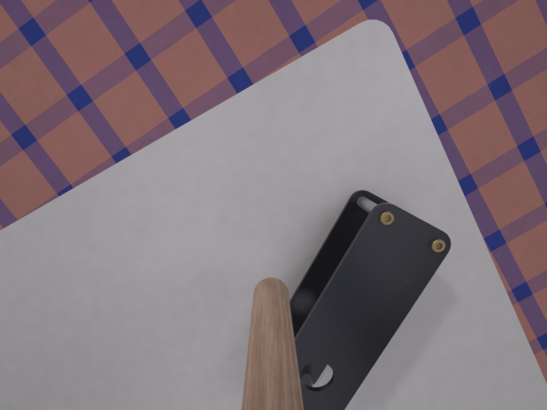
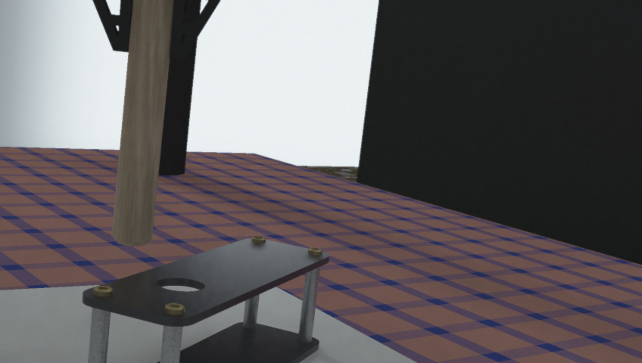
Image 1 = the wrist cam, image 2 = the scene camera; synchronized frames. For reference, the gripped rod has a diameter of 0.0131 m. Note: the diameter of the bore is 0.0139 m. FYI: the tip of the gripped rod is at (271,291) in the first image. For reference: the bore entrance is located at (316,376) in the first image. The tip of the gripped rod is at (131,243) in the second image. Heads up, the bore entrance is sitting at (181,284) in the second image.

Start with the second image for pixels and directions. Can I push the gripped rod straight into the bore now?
Not yet. Shift the gripped rod 16.1 mm to the right and 39.4 mm toward the viewer. Then slide it straight in.
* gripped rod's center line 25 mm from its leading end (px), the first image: (271,327)
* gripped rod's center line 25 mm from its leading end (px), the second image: (138,167)
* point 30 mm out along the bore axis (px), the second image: (190,182)
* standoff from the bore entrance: 1.9 mm
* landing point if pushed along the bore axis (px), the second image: (131,248)
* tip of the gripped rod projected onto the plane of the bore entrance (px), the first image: (271,289)
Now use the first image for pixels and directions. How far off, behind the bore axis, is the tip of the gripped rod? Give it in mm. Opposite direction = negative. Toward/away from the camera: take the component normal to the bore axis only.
-40.3
